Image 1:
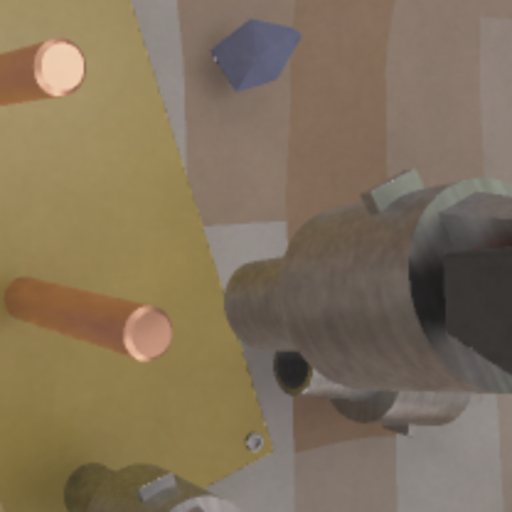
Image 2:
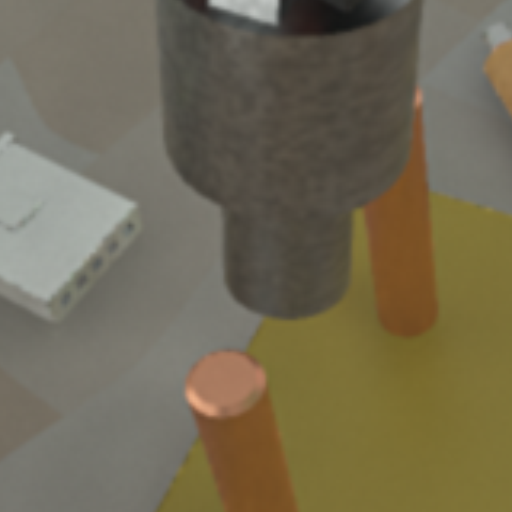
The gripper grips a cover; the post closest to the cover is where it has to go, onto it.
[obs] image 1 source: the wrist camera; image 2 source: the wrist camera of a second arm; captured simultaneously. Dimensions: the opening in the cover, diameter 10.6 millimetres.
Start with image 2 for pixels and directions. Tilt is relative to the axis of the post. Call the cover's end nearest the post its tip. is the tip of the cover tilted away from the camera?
no
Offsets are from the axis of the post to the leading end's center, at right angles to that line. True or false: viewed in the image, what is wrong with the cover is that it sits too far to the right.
True
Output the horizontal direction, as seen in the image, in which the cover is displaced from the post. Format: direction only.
right
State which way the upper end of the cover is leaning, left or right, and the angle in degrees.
Right, 8.9 degrees
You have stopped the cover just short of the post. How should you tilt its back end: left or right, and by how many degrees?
Left, 8.9°
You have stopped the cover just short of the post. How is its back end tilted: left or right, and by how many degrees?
Right, 8.9°
